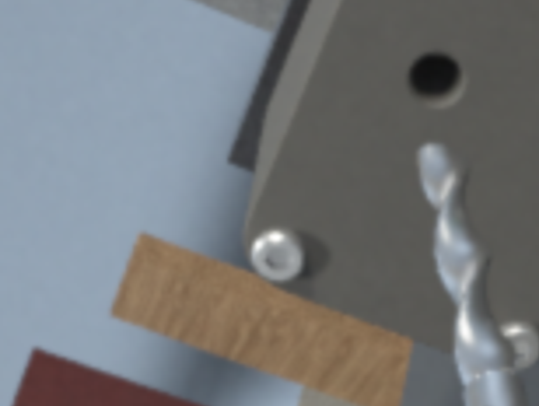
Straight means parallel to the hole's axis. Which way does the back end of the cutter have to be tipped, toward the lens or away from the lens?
Toward the lens
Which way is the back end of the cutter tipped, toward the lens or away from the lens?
Away from the lens
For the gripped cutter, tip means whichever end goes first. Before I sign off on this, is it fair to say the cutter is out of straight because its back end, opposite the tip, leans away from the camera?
Yes
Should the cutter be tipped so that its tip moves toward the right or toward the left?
Its tip should move toward the right.
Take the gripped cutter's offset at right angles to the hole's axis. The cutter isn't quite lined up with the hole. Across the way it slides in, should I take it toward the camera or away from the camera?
toward
